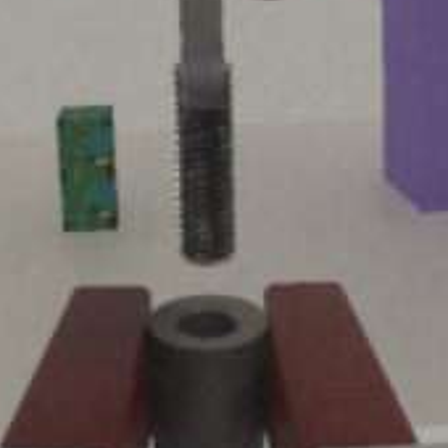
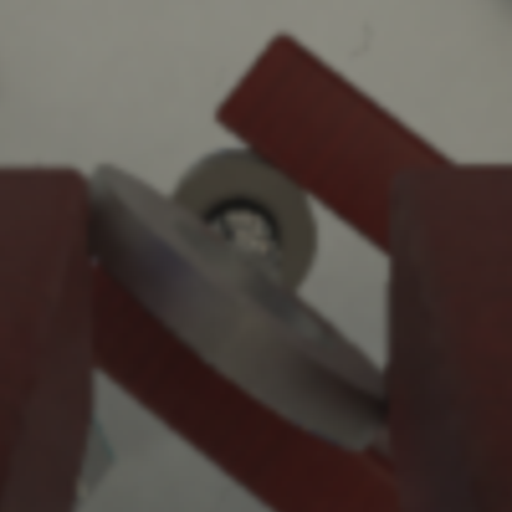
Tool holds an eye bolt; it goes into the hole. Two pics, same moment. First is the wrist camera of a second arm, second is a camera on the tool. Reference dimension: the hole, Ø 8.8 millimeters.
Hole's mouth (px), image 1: [207, 320]
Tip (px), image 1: [207, 255]
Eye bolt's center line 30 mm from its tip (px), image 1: [201, 36]
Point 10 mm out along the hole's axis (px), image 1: [206, 255]
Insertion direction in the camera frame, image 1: [0.03, 0.98, 0.22]
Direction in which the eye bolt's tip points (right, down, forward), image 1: [0.04, 0.98, 0.21]
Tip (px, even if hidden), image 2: [238, 250]
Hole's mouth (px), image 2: [238, 239]
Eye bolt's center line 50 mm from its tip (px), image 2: [230, 333]
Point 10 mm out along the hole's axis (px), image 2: [238, 250]
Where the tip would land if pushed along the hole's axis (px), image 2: [238, 238]
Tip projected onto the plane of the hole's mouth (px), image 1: [207, 320]
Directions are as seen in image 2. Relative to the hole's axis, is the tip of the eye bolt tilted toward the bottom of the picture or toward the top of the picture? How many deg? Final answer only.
0°
